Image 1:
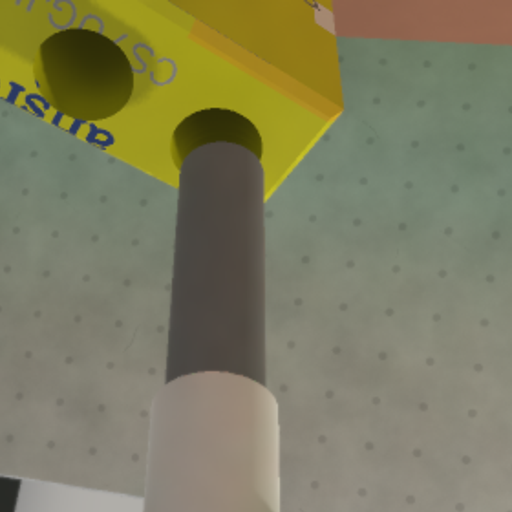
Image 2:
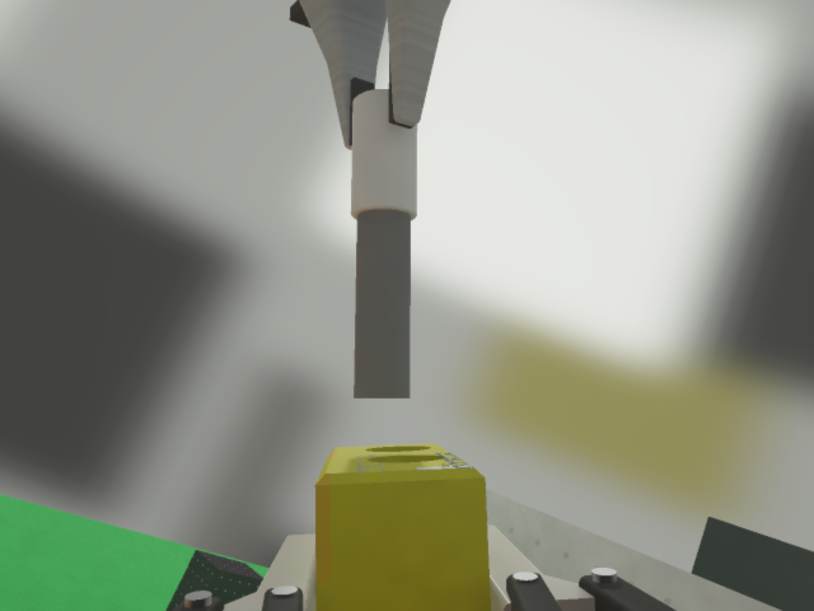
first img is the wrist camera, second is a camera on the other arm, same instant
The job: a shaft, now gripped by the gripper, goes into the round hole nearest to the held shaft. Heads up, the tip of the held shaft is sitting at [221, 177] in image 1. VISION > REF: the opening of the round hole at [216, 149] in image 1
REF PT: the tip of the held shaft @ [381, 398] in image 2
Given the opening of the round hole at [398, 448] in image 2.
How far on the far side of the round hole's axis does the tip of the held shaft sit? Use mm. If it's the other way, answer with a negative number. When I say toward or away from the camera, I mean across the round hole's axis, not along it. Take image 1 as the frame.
-4.4
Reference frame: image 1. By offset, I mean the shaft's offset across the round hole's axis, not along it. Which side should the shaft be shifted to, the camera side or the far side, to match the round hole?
The far side, 4.4 mm.
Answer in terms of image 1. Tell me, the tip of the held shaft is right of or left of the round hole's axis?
Right
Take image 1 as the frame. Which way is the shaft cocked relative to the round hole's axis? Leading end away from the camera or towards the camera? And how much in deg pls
Towards, 2.0°
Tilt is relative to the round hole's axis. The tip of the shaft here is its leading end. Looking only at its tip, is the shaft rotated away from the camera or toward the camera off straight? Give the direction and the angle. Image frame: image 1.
Toward the camera, 2.0°
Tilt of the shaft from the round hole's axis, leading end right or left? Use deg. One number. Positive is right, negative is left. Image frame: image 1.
+0.6
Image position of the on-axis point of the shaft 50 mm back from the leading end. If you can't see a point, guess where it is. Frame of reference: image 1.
[215, 395]
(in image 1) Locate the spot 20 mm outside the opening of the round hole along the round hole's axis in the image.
[214, 216]
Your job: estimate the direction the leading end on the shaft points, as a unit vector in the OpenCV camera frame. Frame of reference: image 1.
[0.03, -0.84, 0.53]
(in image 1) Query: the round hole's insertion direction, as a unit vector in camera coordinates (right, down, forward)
[0.01, -0.83, 0.56]
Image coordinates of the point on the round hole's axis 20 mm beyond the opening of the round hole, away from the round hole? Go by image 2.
[396, 376]
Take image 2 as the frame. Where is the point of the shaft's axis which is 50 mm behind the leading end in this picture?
[383, 224]
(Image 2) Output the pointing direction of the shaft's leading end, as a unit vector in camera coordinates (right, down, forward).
[0.00, 0.99, -0.15]
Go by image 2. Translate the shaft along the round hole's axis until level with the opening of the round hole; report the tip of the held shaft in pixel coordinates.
[383, 449]
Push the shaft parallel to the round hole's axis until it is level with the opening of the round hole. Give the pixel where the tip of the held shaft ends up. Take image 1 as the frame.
[222, 130]
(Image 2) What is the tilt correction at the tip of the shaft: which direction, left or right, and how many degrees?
Right, 2.0°
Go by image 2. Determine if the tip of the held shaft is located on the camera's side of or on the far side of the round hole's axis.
Camera's side
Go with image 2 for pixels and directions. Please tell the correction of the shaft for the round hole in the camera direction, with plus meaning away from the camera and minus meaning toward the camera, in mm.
+1.5 mm
